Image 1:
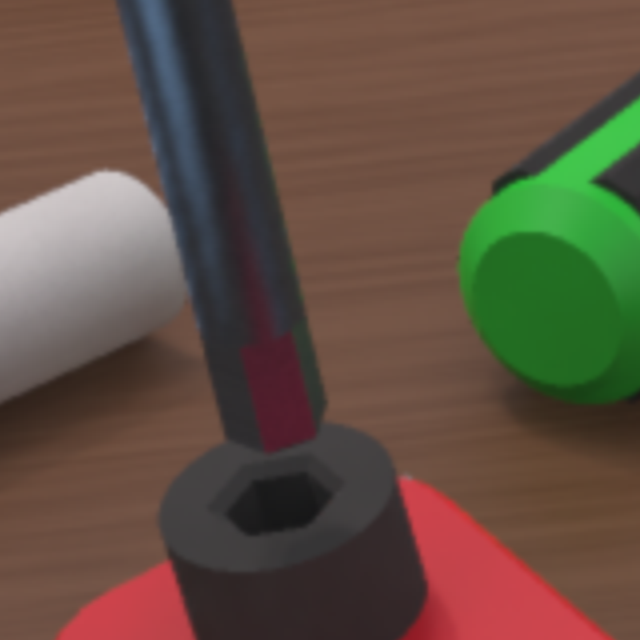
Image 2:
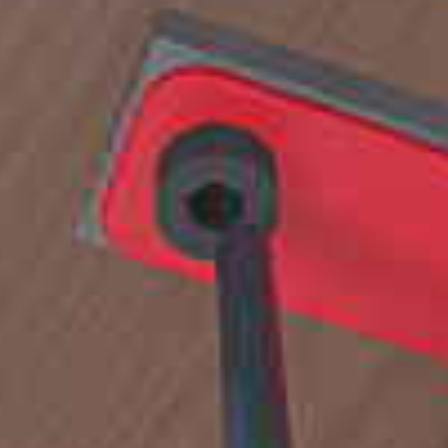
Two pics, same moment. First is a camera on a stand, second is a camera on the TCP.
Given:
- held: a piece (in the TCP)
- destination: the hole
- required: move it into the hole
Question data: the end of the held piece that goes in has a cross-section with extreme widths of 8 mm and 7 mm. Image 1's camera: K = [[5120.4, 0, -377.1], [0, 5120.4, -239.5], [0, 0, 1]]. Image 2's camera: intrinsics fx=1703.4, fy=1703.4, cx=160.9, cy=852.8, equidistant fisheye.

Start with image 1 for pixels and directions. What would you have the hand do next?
Swing the piece's tail end 2.7° to the left, pivoting on its tip. Twist it 19.3° clockwise, as seen from its tail end. Move the piece 2 mm to the left and 4 mm away from the viewer. Then slide it straight in.
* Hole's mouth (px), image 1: x=275, y=495
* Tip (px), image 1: x=277, y=426
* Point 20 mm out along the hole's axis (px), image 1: x=209, y=278
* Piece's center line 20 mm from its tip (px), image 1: x=222, y=201
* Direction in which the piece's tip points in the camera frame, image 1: [0.25, 0.87, 0.42]
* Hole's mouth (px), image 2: x=216, y=209
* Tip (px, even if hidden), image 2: x=242, y=244
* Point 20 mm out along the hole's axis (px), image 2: x=215, y=283
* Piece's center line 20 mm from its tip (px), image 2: x=248, y=318
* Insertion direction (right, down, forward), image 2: [0.03, -0.79, 0.62]
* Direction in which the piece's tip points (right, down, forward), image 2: [0.00, -0.76, 0.64]
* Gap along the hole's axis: 8 mm
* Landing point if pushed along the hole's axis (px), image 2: x=242, y=215
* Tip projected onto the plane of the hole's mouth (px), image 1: x=304, y=515

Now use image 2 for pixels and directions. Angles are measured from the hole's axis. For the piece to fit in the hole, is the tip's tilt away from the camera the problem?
Yes
